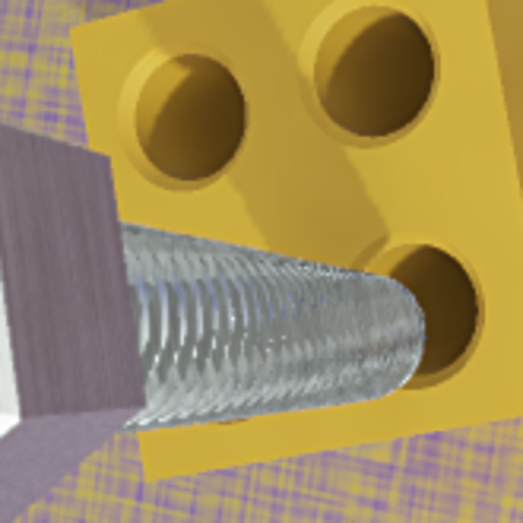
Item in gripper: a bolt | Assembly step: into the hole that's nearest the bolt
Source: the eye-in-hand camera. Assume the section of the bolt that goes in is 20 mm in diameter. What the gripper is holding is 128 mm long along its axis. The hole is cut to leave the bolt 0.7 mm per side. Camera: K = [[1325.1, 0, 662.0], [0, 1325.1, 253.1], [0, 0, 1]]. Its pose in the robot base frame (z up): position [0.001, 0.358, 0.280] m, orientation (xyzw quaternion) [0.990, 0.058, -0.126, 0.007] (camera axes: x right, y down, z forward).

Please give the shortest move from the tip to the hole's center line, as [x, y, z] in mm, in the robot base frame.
[3.0, 4.1, 0.0]
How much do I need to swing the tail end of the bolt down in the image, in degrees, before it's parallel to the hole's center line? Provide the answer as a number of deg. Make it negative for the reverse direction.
3
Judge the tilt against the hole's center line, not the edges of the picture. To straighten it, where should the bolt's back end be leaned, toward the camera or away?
It should be leaned away from the camera.
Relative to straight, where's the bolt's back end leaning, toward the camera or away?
It's leaning toward the camera.
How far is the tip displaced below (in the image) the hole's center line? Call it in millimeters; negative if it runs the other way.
3.3
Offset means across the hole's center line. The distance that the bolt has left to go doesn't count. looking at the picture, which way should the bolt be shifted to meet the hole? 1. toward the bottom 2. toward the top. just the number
2
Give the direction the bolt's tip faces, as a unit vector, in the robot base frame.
[-0.17, -0.09, -0.98]
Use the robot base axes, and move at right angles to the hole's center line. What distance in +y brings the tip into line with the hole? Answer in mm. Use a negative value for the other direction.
4.1
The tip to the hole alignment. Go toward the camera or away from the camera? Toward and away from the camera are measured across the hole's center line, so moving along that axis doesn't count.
Toward
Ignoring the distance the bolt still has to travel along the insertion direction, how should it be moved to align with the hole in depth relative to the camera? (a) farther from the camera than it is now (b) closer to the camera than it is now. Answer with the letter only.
b
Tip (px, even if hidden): (364, 336)
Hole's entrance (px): (410, 310)
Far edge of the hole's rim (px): (350, 317)
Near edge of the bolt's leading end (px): (422, 330)
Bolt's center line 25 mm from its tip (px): (310, 334)
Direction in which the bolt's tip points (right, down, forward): [0.07, 0.07, 1.00]
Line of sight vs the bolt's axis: 16°
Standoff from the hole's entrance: 8.8 mm
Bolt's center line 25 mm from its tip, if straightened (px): (278, 348)
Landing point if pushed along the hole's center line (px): (390, 333)
